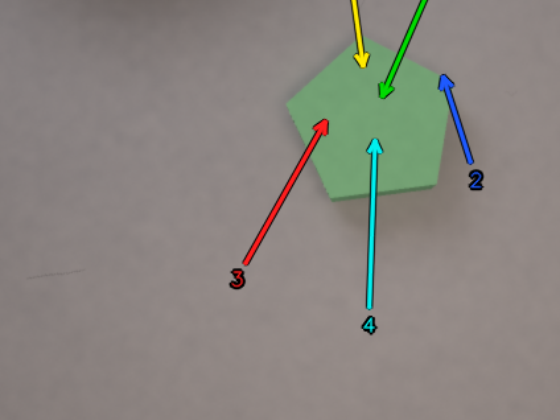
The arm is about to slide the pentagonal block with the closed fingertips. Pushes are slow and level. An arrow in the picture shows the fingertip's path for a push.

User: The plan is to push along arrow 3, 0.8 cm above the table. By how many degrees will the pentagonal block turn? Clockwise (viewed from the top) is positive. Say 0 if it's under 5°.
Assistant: 25
